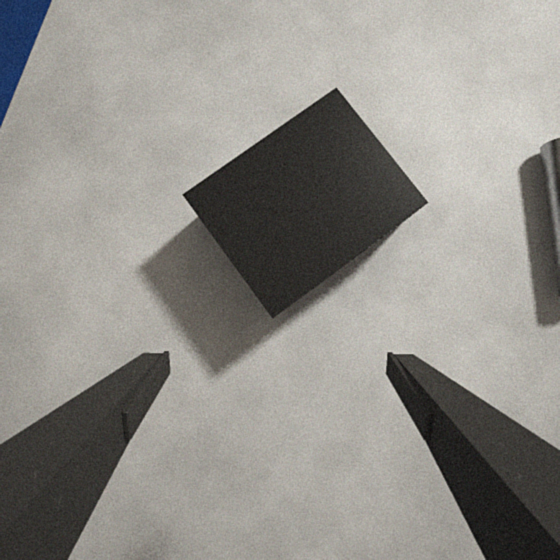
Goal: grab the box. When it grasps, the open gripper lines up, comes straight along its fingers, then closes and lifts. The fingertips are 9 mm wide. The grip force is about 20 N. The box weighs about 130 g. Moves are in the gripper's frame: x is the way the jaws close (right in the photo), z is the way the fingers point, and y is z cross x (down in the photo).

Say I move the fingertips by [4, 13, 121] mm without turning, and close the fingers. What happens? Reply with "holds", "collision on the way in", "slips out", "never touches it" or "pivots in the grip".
slips out
